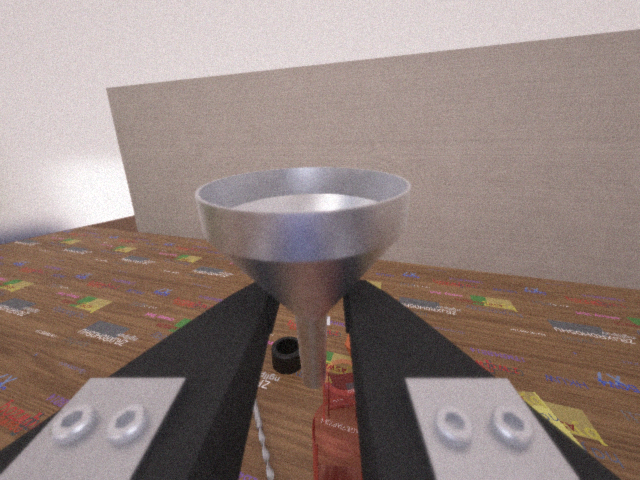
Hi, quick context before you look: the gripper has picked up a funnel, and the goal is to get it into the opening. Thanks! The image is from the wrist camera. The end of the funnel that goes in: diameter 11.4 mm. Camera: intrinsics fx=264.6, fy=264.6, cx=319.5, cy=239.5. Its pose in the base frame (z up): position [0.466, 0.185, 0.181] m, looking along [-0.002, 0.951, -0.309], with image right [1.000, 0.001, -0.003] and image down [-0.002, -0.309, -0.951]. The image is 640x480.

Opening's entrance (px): (343, 375)
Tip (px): (314, 378)
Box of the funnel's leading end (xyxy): [302, 368, 325, 389]
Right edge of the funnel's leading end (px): (325, 378)
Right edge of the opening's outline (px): (359, 376)
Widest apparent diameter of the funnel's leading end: 23 px
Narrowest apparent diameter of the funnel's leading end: 20 px
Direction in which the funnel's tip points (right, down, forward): [0.03, 0.92, 0.40]
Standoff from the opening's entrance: 2.0 mm
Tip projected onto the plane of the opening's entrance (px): (314, 382)

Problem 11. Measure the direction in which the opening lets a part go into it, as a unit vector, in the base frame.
[0.01, 0.10, -1.00]

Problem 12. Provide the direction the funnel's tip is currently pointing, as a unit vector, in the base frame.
[0.02, 0.10, -1.00]

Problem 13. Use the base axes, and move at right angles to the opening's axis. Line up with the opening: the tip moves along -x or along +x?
+x

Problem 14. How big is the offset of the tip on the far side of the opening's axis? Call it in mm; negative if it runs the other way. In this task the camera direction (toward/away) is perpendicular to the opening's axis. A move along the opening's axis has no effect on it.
-3.1

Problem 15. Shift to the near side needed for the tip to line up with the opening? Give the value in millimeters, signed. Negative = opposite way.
-3.1

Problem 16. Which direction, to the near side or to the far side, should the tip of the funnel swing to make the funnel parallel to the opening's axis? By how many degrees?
0°

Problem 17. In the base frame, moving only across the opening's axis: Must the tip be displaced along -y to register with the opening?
No

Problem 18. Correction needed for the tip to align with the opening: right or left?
Right

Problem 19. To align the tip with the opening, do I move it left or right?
Right
